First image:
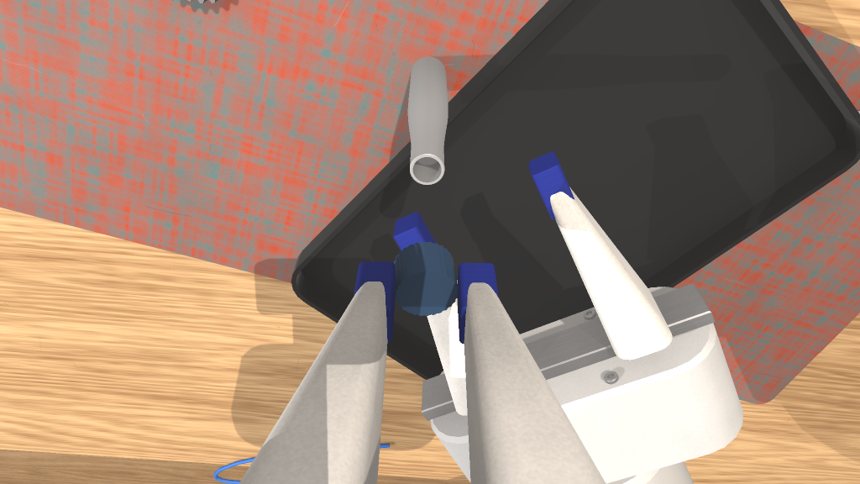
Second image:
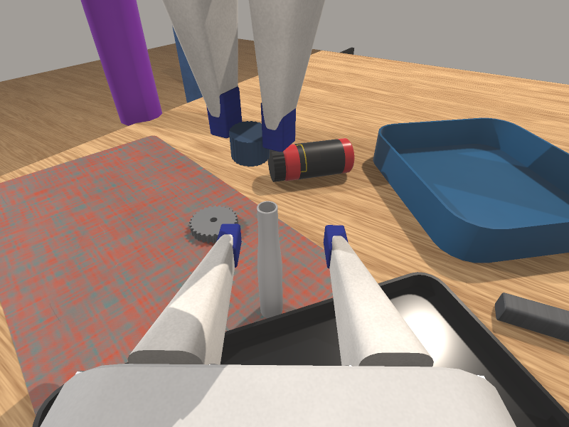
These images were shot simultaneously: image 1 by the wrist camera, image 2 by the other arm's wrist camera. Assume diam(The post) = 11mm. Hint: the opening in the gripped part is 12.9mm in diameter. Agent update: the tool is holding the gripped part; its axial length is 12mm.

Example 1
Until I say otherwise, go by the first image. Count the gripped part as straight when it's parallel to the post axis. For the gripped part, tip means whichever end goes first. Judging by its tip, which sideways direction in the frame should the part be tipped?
Right
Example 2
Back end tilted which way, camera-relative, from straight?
Away from the camera.
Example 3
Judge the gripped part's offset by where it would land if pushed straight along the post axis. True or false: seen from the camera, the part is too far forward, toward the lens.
False
